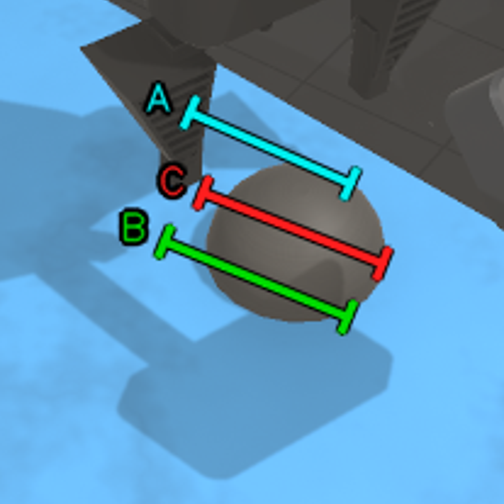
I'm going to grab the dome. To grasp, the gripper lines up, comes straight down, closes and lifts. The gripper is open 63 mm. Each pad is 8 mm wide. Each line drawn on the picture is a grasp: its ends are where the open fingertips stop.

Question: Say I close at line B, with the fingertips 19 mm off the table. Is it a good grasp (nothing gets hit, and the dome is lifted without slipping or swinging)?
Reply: No.
